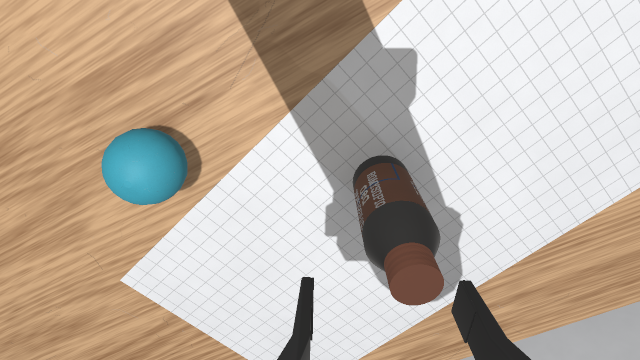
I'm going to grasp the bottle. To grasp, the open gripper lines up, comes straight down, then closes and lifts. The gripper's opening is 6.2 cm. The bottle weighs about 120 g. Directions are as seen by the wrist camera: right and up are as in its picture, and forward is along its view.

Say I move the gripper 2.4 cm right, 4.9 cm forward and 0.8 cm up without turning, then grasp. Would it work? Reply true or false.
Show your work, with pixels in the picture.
Open fingertips: (356, 252) and (462, 254)
Their height above the table: 9.5 cm
Way in: clear.
The fingers overlap it by 2.5 cm from their tips.
Width at the pads: 3.2 cm
Once gripped, the pads press on it about 30° from head-on.
Weight: about 120 g
Center of mass: (392, 214), 0.1 cm horizontally from the middle of where it's gripped
The pads can hold that.
Answer: true

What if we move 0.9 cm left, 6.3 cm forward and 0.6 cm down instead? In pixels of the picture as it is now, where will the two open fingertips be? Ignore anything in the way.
(301, 270) and (401, 272)

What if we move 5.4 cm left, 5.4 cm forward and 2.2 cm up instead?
(224, 226) and (329, 228)

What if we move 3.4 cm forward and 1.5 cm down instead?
(314, 299) and (430, 302)

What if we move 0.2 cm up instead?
(313, 288) and (455, 290)

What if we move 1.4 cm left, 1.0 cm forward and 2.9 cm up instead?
(283, 223) and (416, 226)

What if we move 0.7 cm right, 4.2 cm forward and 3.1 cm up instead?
(327, 213) and (438, 216)

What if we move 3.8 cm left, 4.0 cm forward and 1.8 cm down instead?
(245, 302) and (357, 304)
